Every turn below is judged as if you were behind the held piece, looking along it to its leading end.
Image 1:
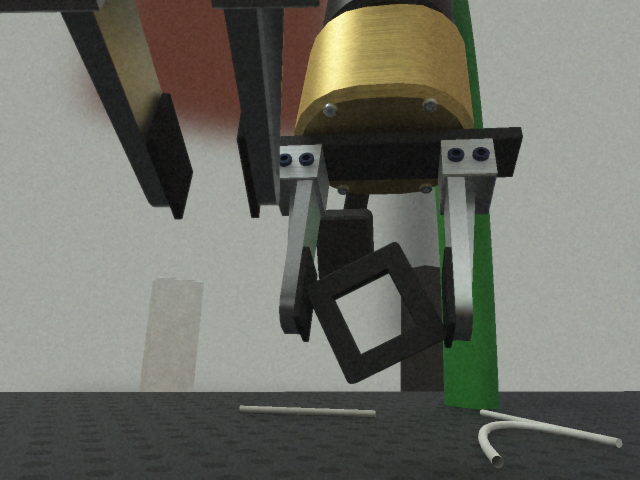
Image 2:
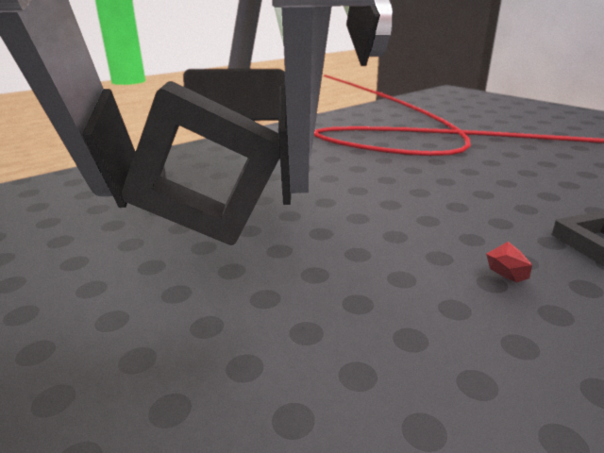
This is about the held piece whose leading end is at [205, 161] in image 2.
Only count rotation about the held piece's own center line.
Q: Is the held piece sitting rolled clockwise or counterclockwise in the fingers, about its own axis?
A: clockwise
